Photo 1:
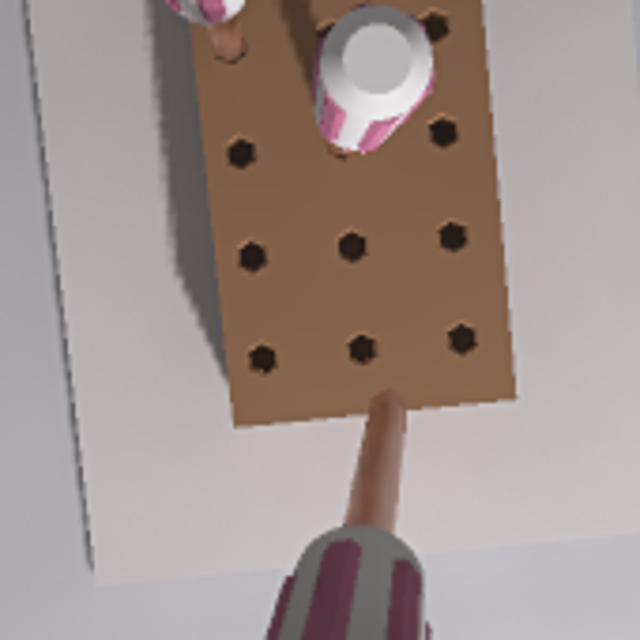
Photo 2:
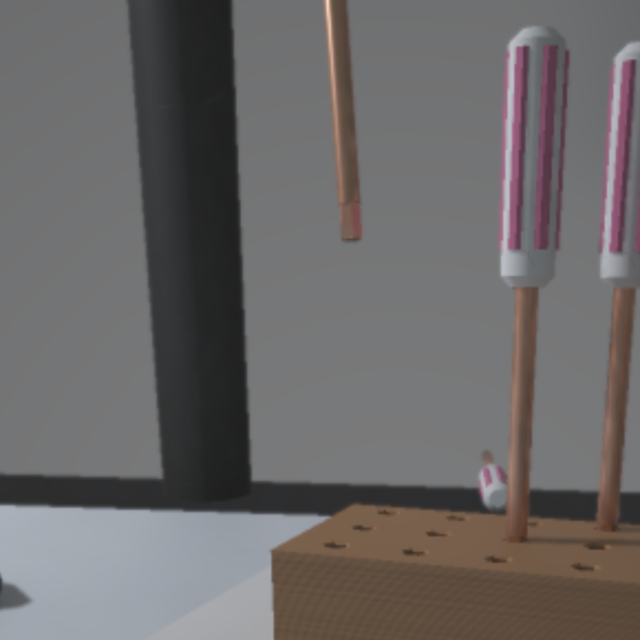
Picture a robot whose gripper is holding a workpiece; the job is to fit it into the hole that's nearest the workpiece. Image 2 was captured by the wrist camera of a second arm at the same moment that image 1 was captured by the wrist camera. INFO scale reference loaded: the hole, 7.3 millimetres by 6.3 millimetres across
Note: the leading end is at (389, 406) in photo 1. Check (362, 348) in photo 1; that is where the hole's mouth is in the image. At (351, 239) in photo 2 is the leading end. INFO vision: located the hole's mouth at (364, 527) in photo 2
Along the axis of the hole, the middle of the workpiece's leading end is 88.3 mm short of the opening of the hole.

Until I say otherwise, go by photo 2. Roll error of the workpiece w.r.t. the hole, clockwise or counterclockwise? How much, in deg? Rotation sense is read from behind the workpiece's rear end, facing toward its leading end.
Hard to tell from this view: probably between 9° clockwise and 23° counterclockwise. I'd look again from closer, or from another side.
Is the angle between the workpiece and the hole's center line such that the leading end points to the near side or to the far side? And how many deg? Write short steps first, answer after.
If it were straight, the workpiece would be seen about 93° from end-on
It's seen about 102° from end-on
Its rear end leans 102 - 93 = 9° to the far side, so its leading end points to the near side
Answer: 9° to the near side
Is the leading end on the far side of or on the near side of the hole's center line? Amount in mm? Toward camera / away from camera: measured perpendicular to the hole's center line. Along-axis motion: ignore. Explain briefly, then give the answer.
Leading end at (351, 239), hole at (364, 527)
Gap along the axis ≈ 88.3 mm
Pushed straight in, it lands at (354, 526)
Its miss has a component of 0.8 px to the far side
Scale that way ≈ 0.69 px/mm
Offset = 0.8 / 0.69 = 1.2 mm
Answer: 1.2 mm to the far side
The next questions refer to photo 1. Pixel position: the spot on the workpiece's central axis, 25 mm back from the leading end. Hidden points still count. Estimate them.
(382, 444)
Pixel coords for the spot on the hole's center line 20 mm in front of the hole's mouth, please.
(366, 355)
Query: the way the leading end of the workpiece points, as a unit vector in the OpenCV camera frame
[0.11, -0.21, 0.97]
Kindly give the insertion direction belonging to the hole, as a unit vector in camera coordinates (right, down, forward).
[0.00, -0.09, 1.00]
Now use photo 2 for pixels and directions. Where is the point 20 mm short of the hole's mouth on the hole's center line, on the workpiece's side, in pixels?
(364, 466)
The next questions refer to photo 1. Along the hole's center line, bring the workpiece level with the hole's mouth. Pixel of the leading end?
(363, 362)
